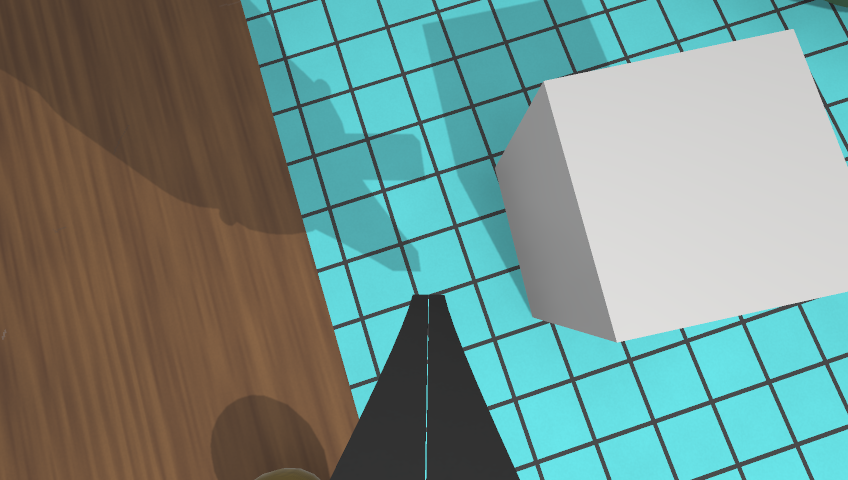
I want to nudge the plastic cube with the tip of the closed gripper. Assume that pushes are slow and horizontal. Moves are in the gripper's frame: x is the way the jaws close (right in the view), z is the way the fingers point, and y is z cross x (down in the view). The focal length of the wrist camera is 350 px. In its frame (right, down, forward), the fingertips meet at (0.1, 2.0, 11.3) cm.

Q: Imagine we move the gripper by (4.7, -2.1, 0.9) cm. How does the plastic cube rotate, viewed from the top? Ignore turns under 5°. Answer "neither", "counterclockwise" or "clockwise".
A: neither
